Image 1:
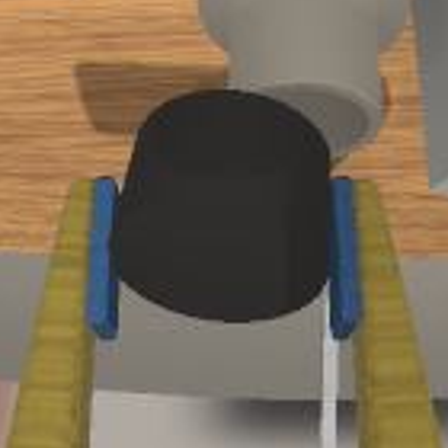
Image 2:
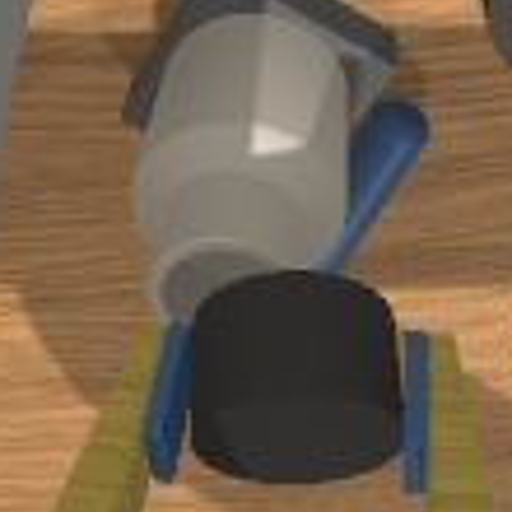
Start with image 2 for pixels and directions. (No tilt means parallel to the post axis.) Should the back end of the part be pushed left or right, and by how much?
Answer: Left, 6°
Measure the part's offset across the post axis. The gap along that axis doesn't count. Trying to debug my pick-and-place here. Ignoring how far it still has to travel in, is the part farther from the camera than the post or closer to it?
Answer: Closer
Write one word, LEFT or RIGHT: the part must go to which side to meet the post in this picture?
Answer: LEFT
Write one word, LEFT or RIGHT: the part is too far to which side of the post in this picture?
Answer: RIGHT
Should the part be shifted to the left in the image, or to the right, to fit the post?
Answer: It should be shifted to the left.
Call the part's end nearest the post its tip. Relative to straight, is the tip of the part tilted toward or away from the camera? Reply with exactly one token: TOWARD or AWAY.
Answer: TOWARD
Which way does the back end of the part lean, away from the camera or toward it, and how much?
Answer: Away from the camera, 13 degrees.
